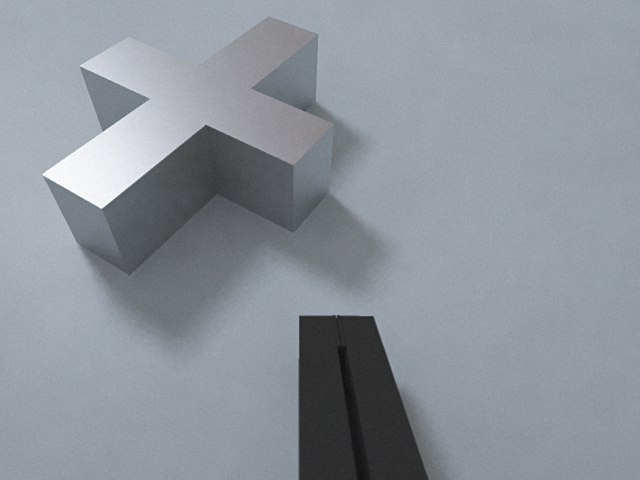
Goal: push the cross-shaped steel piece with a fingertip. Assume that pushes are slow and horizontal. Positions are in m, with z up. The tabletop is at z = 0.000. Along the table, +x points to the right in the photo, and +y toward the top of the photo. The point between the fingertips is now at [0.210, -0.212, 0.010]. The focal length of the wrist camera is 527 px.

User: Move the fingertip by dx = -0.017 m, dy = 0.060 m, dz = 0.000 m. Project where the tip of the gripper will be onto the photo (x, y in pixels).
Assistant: [282, 176]

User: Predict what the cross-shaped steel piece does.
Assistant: It slides, and turns counterclockwise by about 10° (seen from above).

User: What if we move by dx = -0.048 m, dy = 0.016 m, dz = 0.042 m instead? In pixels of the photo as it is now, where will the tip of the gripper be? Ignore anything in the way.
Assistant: [123, 171]

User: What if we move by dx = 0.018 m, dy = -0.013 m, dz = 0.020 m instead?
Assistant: [425, 346]
